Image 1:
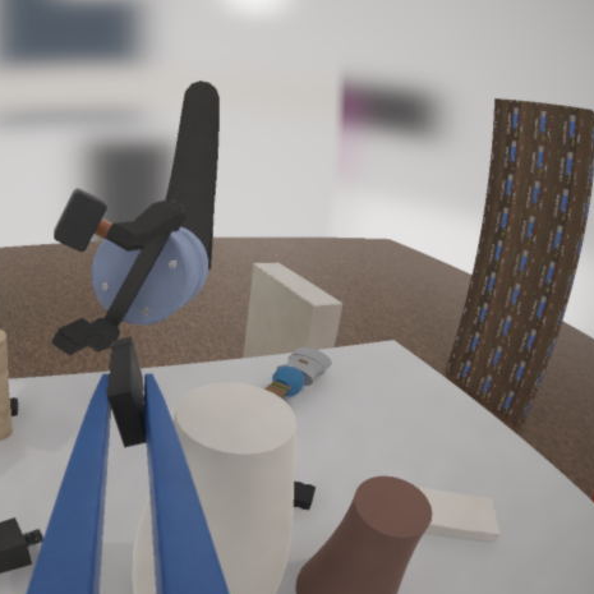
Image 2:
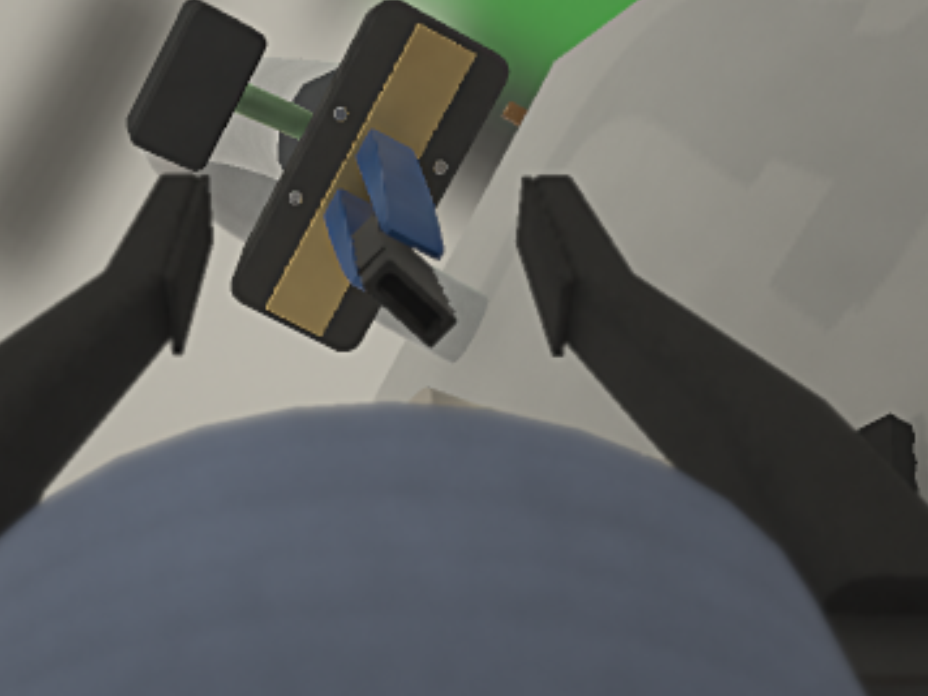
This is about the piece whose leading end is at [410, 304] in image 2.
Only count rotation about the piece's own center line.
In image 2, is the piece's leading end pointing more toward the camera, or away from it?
toward
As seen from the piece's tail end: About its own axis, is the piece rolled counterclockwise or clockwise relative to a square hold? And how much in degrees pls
15° counterclockwise
